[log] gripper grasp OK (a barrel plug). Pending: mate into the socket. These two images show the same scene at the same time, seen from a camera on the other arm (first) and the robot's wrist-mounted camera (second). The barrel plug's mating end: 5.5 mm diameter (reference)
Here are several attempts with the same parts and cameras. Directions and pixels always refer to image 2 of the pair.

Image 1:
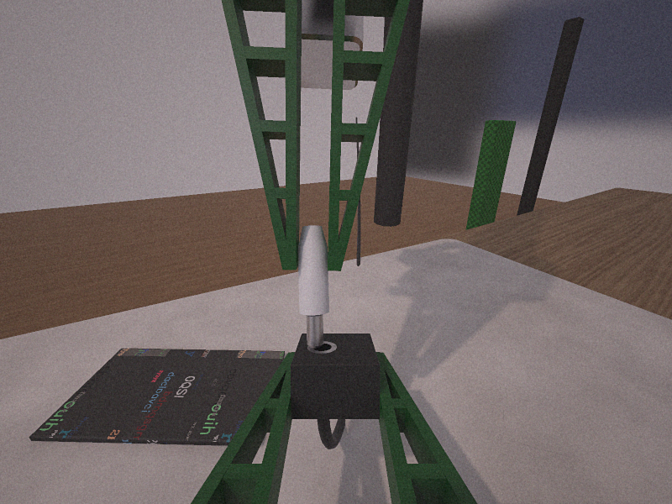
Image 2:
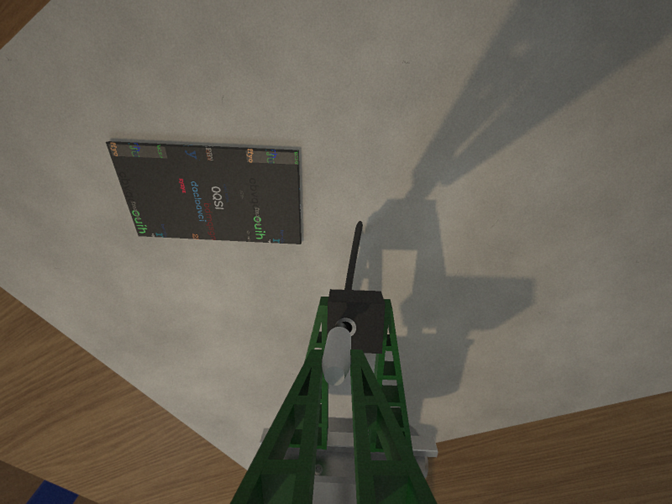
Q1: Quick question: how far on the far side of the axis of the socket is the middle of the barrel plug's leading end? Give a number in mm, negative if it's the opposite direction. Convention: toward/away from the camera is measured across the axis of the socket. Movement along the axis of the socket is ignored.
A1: 0
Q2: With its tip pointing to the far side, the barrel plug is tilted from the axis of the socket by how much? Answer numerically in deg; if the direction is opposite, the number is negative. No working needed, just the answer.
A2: 5

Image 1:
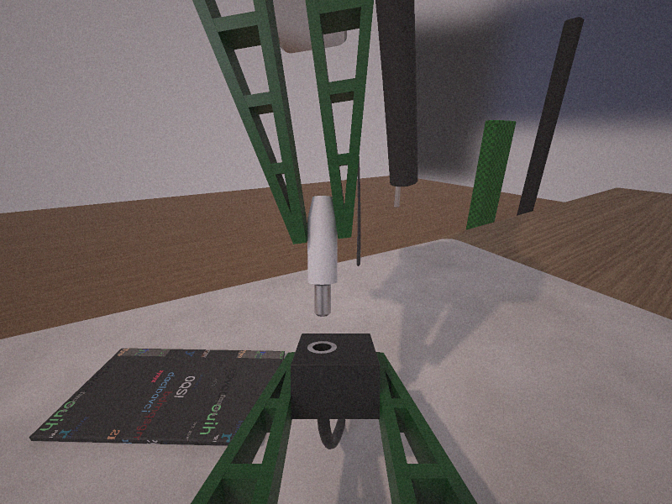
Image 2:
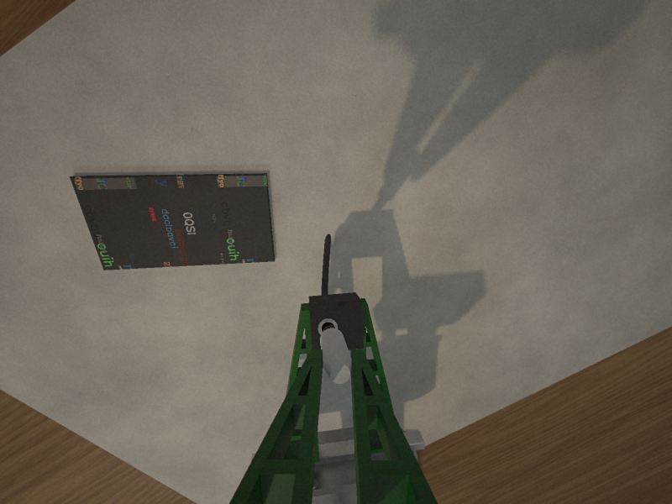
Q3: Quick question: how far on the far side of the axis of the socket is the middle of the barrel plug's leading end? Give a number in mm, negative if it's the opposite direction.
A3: -3
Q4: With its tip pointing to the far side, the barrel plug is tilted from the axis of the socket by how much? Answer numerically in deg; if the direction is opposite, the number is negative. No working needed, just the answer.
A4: 1

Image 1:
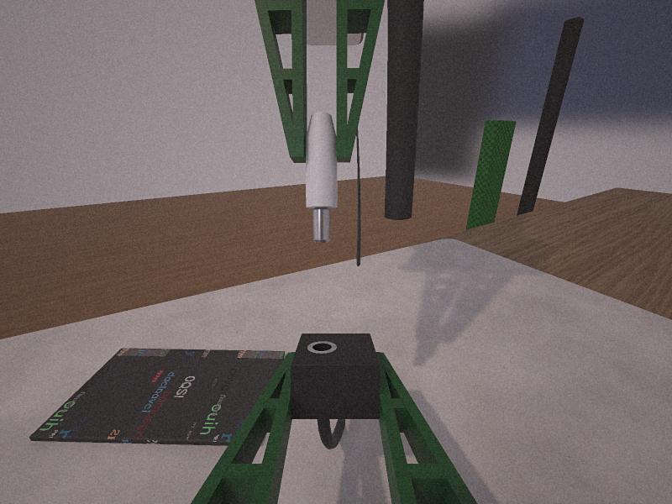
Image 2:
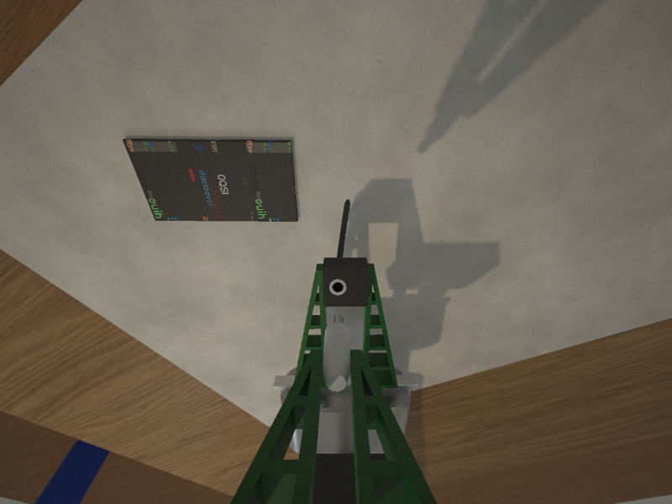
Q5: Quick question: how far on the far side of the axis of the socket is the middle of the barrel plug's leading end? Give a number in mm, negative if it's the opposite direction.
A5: 0
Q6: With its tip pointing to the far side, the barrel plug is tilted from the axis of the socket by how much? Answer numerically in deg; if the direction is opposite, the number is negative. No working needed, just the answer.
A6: 0

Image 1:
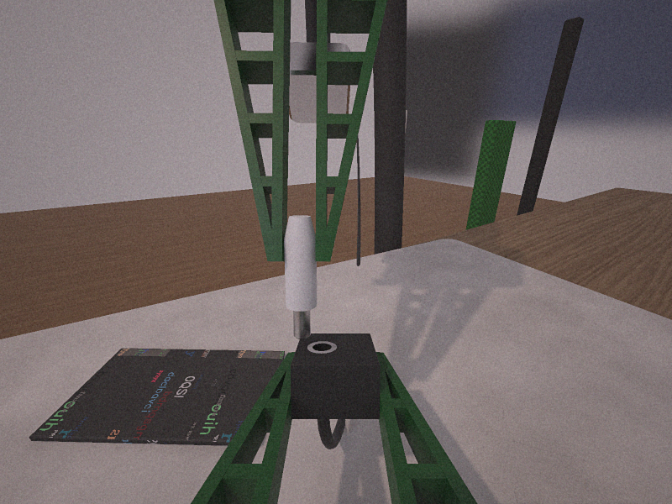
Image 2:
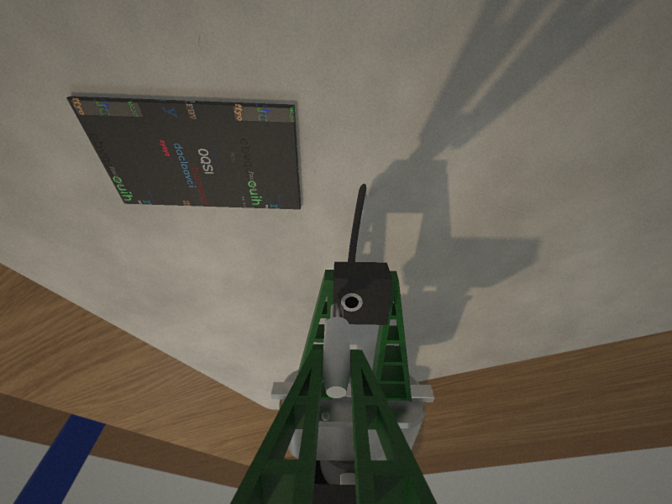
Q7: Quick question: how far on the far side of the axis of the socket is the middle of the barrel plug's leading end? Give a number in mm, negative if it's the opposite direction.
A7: 0
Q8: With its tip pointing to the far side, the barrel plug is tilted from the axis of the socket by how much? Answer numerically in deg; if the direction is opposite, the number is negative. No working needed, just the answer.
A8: -8

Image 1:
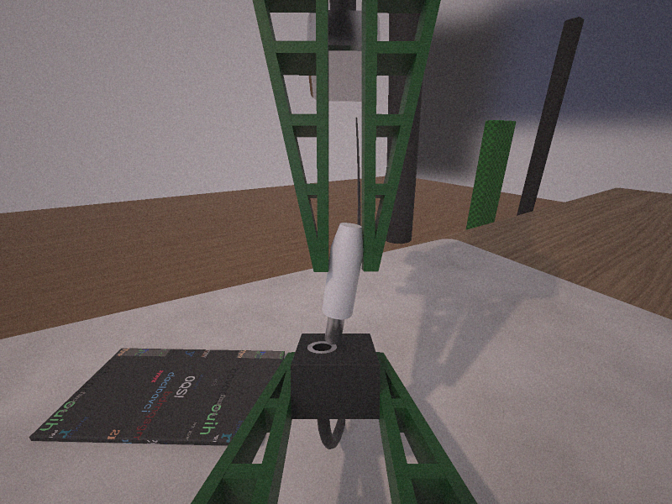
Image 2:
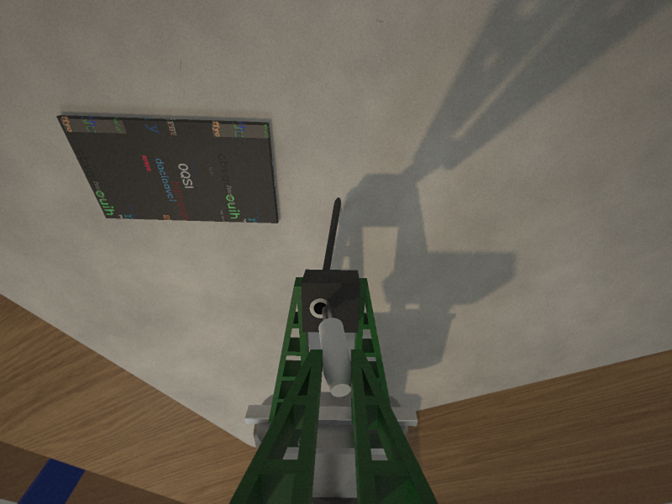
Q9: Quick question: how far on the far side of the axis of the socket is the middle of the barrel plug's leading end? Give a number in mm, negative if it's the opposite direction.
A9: -1
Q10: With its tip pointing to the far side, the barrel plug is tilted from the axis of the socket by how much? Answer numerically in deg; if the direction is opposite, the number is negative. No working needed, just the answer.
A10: -11

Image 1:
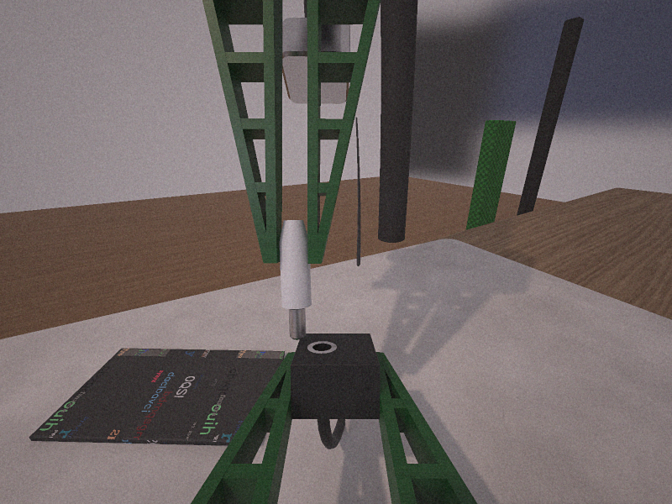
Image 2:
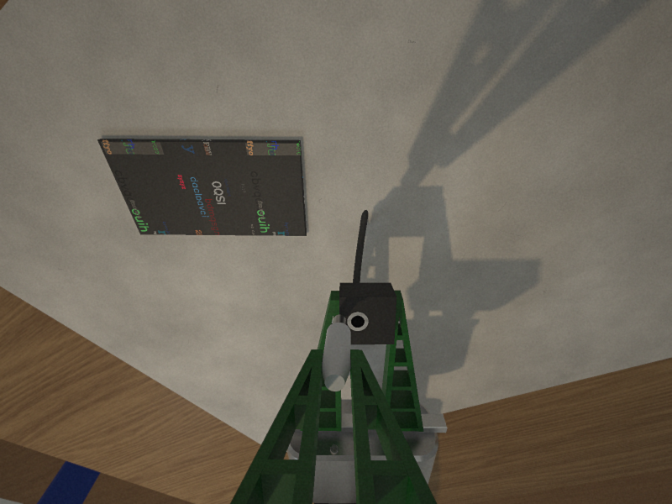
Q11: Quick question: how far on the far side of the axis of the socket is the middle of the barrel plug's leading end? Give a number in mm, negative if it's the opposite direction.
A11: -3
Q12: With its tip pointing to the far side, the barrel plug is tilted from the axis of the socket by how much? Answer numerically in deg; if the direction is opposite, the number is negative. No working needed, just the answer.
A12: 0
